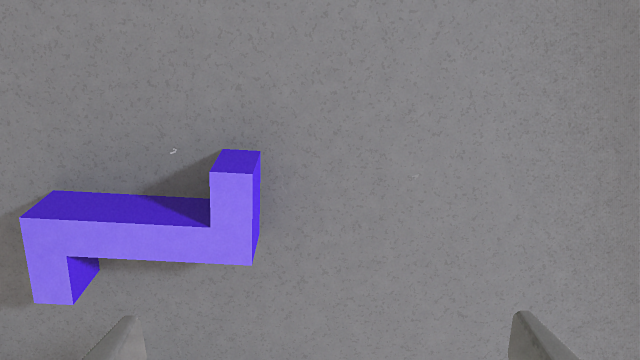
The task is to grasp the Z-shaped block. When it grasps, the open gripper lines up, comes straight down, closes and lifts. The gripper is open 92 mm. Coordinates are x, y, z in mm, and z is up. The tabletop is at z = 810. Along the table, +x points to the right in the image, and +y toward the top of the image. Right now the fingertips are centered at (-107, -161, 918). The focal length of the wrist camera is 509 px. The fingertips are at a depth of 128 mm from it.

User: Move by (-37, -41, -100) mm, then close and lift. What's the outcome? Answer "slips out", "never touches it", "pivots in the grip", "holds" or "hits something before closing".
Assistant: never touches it

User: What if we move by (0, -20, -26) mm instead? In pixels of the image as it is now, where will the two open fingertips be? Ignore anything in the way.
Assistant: (178, 336) and (472, 333)

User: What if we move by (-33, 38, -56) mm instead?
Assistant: (83, 129) and (365, 125)

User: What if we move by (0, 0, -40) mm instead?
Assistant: (183, 257) and (467, 253)
